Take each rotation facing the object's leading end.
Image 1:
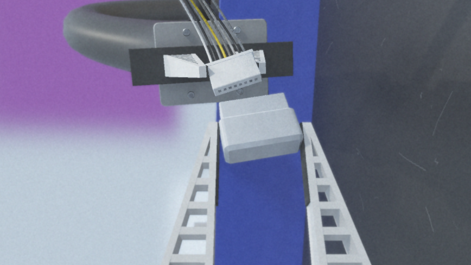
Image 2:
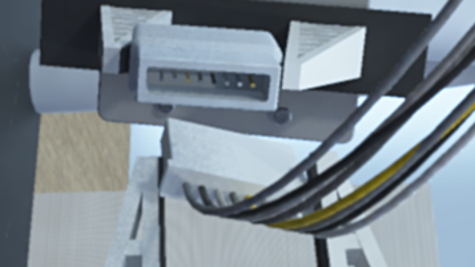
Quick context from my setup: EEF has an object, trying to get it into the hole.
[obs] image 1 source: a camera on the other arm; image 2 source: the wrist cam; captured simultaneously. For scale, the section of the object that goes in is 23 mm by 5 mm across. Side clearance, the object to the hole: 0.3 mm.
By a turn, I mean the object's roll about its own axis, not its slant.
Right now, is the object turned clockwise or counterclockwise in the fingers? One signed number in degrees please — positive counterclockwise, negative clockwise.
+16
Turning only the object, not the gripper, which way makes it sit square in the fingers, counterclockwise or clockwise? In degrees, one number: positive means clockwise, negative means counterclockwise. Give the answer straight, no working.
+16
